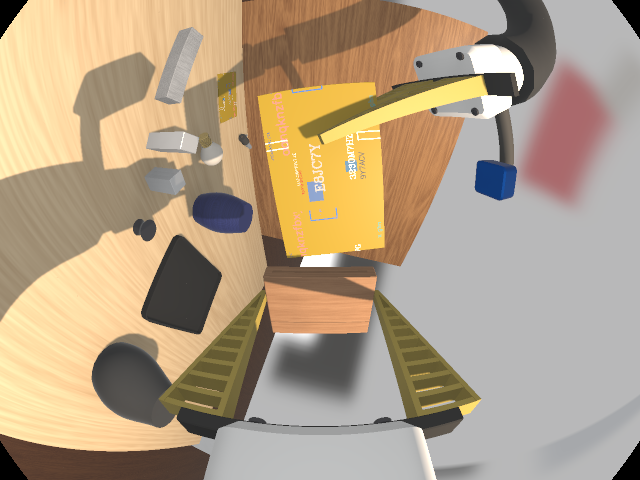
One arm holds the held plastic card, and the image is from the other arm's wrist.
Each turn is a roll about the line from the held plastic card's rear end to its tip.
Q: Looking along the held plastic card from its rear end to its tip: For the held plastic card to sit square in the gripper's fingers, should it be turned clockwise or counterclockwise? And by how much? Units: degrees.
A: 20 degrees counterclockwise

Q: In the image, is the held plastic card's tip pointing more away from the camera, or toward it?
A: Away
